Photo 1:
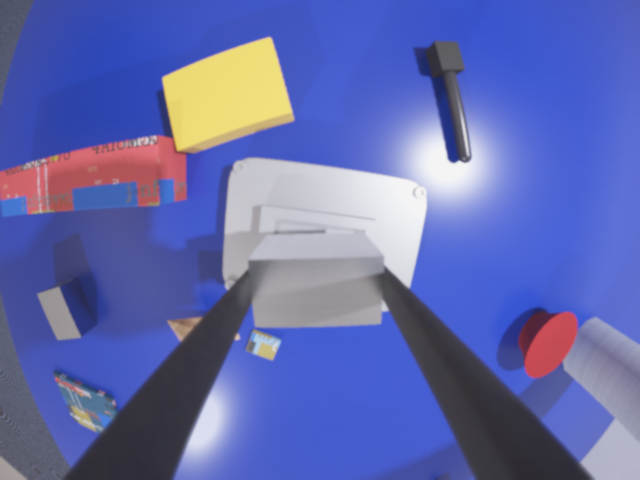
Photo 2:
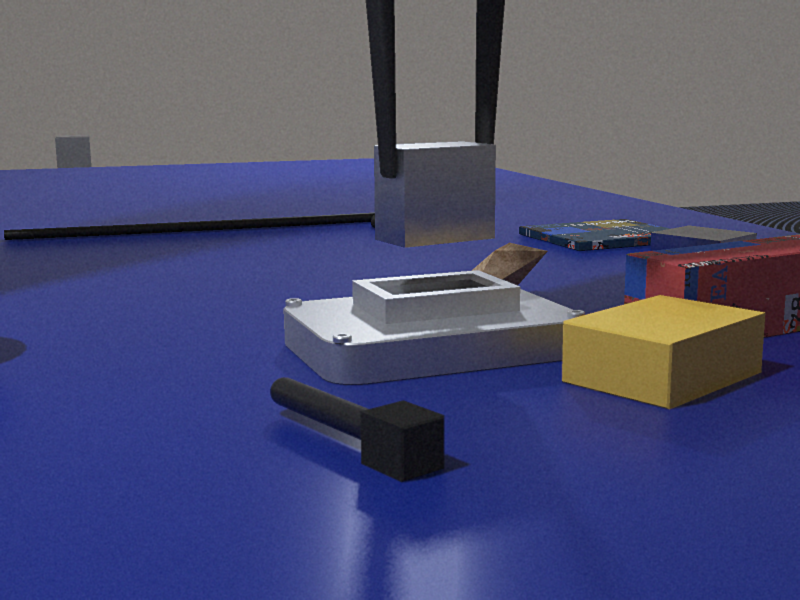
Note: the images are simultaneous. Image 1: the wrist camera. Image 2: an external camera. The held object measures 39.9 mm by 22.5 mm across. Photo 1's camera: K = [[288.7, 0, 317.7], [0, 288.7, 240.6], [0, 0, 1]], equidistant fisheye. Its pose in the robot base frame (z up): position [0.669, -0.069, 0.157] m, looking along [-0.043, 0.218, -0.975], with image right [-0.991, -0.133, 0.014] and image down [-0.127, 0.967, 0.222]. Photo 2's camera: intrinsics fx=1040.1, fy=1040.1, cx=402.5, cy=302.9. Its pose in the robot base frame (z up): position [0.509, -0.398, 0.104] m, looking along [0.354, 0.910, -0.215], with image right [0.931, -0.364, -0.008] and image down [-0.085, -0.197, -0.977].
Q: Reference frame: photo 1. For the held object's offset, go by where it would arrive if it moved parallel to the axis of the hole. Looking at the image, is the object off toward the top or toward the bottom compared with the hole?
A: It's off toward the top of the image.
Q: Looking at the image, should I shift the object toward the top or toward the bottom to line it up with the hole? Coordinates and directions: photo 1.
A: Shift it toward the bottom of the image.
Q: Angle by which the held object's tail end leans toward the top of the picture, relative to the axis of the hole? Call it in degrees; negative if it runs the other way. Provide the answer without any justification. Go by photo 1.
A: 0.0
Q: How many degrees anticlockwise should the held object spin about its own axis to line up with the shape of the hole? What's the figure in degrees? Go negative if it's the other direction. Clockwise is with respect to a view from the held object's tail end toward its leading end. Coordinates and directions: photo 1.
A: -9.0
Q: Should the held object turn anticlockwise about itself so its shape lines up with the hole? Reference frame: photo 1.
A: No
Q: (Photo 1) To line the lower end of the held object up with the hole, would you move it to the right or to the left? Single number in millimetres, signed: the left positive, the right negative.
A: 0.6
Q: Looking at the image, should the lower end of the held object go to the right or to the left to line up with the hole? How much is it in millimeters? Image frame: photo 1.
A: 0.6 mm left
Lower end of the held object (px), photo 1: (316, 260)
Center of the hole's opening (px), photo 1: (314, 252)
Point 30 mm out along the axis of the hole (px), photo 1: (314, 272)
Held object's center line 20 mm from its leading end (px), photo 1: (316, 276)
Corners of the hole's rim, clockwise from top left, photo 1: (274, 222), (361, 233), (353, 280), (269, 269)
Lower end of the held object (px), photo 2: (435, 239)
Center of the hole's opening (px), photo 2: (434, 283)
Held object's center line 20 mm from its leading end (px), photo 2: (434, 186)
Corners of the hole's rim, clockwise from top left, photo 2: (374, 282), (470, 274), (496, 284), (396, 293)
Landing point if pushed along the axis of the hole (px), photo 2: (435, 284)
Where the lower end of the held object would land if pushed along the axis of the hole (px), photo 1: (316, 249)
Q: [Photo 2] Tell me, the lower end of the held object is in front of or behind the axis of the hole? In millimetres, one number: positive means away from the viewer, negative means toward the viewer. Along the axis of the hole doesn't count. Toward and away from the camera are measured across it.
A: -1.3
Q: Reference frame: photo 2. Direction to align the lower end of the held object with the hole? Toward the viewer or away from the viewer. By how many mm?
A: 1.3 mm away
